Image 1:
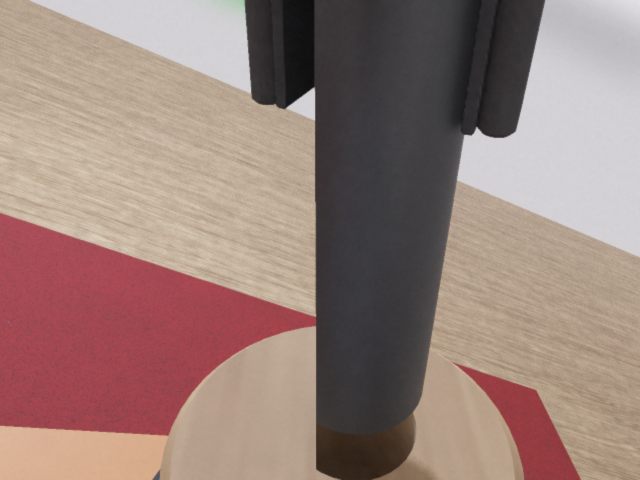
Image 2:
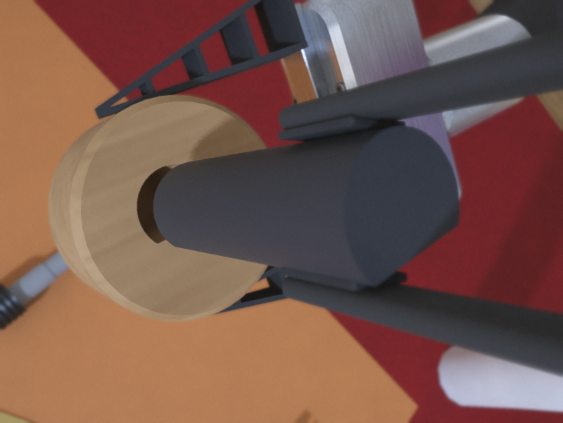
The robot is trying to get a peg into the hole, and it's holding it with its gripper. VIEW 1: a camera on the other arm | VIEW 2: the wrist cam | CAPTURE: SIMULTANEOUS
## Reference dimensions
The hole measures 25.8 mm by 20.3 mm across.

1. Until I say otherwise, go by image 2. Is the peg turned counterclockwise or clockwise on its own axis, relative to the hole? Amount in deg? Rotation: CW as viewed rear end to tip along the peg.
0°
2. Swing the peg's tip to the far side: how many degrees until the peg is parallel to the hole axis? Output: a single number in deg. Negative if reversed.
0
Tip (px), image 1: [354, 376]
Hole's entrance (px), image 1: [352, 422]
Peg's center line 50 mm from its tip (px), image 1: [369, 123]
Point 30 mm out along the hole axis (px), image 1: [358, 310]
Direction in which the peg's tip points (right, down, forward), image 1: [0.00, 0.83, 0.55]
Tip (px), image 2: [197, 206]
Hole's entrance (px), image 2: [178, 206]
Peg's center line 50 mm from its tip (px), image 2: [305, 208]
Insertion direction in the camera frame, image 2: [-0.56, -0.01, 0.83]
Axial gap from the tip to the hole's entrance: 13.5 mm
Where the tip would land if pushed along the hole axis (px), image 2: [178, 206]
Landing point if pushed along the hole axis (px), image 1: [352, 422]
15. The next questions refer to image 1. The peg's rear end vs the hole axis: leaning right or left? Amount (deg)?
0°
